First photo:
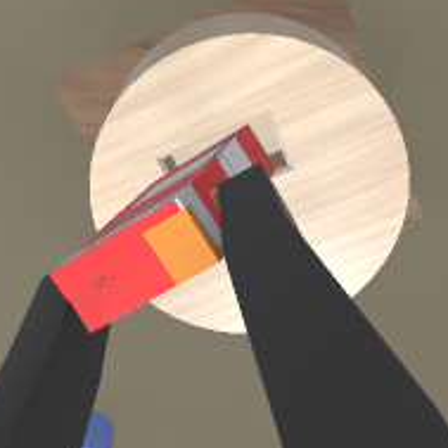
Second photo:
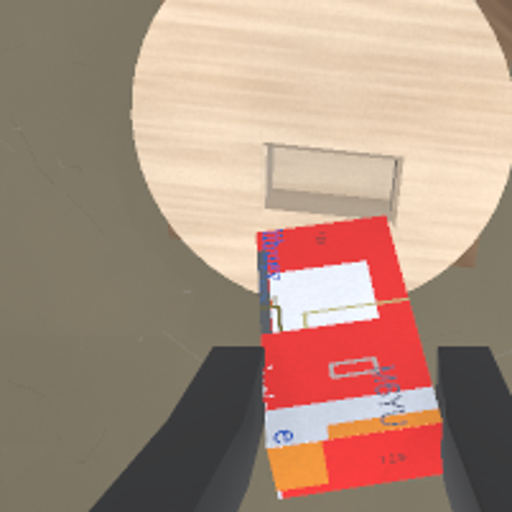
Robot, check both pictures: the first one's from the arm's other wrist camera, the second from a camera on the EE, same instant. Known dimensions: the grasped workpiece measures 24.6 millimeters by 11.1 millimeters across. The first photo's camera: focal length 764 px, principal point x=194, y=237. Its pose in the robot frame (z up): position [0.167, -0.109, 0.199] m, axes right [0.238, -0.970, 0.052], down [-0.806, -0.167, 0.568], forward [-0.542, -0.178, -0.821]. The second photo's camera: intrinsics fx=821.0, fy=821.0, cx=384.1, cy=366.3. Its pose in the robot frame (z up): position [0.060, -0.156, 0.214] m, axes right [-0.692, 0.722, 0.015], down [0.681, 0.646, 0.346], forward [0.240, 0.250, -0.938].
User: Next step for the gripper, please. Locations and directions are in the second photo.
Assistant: Swing the grasped workpiece's back end 10° left and 8° toward the camera, pivoting on its tip. Twist it 10° clockwise, as seen from its back end. Move the grasped workpiece 1.1 mm left and 4.8 mm toward the camera. Then push it straight in.
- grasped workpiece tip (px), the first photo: x=213, y=175
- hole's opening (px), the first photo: x=225, y=163
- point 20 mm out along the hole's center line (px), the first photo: x=225, y=192
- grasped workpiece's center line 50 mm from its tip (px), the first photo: x=141, y=257
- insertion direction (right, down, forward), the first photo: [0.03, -0.41, 0.91]
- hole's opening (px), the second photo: x=329, y=186
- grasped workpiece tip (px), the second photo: x=324, y=248
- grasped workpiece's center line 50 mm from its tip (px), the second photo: x=354, y=436
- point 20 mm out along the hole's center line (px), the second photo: x=323, y=222
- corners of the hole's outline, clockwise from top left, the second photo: x=266, y=148, x=397, y=162, x=390, y=223, x=264, y=210
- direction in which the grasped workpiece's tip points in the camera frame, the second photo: [-0.14, -0.66, 0.74]
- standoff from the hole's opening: 20.6 mm
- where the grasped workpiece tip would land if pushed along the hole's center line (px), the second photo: x=331, y=209
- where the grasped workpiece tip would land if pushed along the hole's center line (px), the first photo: x=214, y=146

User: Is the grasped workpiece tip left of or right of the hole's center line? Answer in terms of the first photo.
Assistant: left
